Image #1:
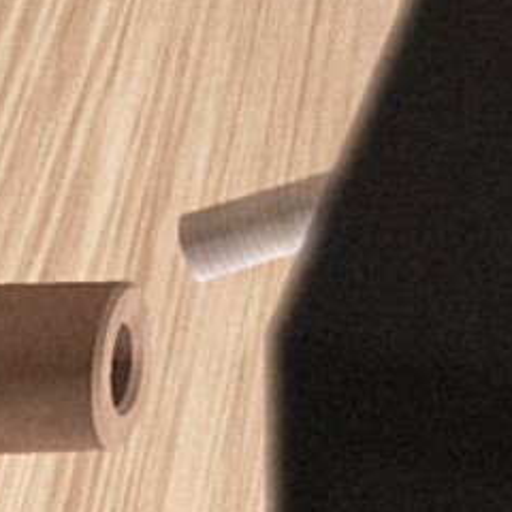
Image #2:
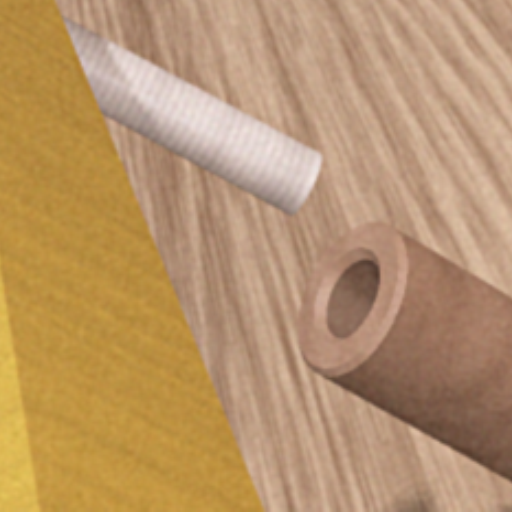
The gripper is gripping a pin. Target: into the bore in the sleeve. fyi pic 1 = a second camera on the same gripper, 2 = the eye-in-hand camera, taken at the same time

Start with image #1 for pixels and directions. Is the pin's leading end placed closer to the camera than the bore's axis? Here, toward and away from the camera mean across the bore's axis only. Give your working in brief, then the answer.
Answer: Image #1: tip at [191, 247], bore at [127, 364]
Image #2: tip at [305, 184], bore at [346, 294]
Let g be the gap along the axis, d the offset away from image #1's camera, and s the offset downward in image #1
s ≈ -7.8 mm
In image #1 it looks 3.4 mm out along the axis: 0.96 g + 0.29 d + 0.01 s = 3.4
In image #2 it looks -5.4 mm across the axis (down is positive): -1.0 d - 0.03 s = -5.4
Solving: g = 1.9 mm, d = 5.6 mm
Answer: no
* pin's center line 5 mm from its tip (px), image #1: [261, 226]
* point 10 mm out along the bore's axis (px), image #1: [285, 359]
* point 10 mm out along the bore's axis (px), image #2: [226, 225]
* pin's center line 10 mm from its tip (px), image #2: [182, 118]
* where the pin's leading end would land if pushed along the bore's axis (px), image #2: [326, 197]
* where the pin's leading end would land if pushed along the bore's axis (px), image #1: [161, 248]
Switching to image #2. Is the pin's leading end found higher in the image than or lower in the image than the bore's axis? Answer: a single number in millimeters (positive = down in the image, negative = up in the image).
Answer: -5.1
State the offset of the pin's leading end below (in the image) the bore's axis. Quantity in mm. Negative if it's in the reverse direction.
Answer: -5.1
